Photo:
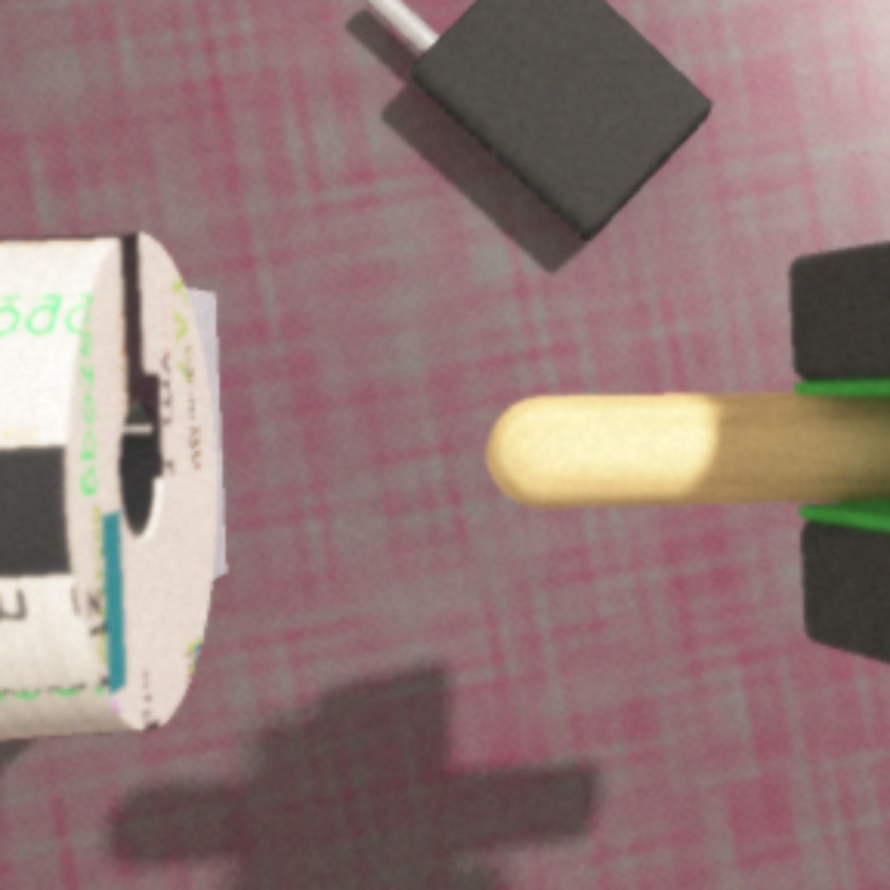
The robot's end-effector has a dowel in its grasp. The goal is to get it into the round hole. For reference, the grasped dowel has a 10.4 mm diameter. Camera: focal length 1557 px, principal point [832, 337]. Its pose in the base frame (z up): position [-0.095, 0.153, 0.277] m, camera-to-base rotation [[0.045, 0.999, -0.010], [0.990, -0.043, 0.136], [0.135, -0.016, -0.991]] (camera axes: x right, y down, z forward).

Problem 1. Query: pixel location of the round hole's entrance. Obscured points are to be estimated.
[141, 470]

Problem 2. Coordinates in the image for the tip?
[487, 453]

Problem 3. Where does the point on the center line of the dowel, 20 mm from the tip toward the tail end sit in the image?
[703, 449]

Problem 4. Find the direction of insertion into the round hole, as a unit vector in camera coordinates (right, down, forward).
[-0.99, 0.04, -0.14]

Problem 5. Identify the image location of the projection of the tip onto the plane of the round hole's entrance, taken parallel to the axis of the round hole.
[138, 471]

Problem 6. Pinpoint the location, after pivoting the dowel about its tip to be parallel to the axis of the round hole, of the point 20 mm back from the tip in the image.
[703, 442]

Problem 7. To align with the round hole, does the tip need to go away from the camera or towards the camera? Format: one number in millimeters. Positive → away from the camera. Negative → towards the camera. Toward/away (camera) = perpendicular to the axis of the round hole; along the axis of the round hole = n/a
0.9

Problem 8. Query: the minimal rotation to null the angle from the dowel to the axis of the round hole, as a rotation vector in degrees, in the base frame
[0, 0, 2]

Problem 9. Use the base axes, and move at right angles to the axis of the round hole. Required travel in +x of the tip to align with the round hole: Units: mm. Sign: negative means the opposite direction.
0.0

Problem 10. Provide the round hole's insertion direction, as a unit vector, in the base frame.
[0.00, -1.00, 0.00]

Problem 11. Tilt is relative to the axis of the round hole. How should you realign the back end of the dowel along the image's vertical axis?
Tilt it up

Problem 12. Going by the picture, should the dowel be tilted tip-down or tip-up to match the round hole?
tip-down
